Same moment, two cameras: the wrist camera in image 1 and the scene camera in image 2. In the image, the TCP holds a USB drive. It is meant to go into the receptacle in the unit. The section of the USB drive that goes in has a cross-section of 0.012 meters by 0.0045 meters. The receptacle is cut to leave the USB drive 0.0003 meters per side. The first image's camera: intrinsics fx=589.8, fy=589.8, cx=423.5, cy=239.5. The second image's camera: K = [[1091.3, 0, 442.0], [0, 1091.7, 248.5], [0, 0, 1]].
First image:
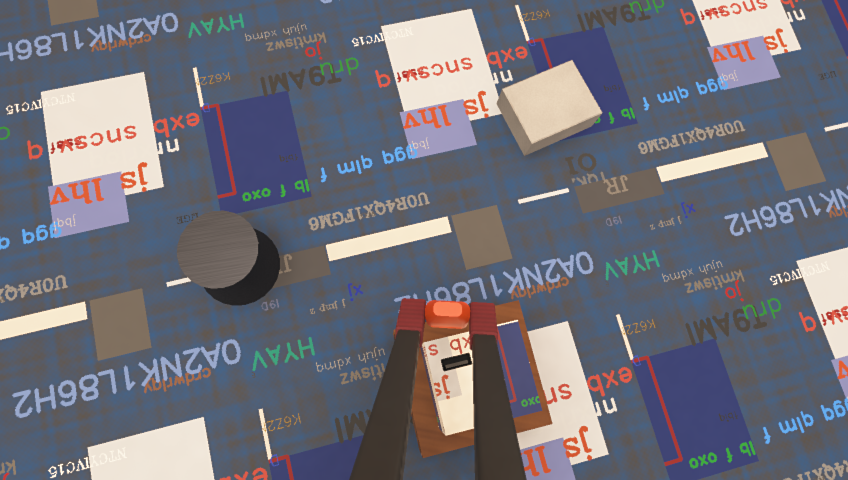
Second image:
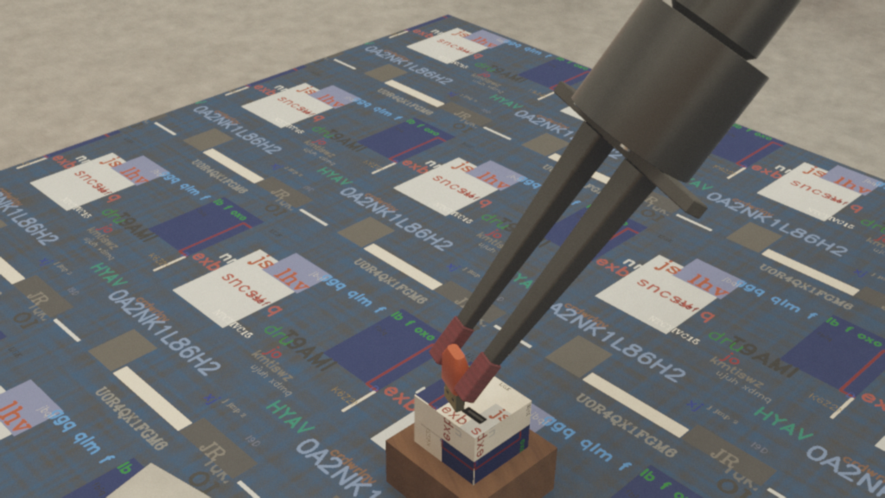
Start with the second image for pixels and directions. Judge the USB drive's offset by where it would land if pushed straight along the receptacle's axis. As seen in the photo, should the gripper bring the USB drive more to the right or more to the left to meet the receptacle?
It should bring it more to the right.
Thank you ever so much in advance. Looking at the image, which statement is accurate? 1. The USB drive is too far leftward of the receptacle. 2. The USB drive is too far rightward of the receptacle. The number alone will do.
1
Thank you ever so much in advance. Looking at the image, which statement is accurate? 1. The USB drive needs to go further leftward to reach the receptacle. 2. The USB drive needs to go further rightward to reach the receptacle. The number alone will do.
2
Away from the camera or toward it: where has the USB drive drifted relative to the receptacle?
Toward it
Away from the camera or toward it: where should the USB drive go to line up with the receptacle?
Away from it
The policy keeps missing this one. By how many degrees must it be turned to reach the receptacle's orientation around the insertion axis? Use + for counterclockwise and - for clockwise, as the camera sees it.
17.1°
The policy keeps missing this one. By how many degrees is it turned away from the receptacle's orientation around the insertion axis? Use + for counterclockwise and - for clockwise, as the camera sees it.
-17.1°
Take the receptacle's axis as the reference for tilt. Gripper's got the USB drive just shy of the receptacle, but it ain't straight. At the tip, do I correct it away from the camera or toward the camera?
Toward
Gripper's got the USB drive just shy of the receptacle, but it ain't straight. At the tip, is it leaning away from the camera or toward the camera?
Away
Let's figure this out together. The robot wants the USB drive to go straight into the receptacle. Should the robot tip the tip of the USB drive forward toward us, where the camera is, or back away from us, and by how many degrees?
Forward toward us, 6.1 degrees.
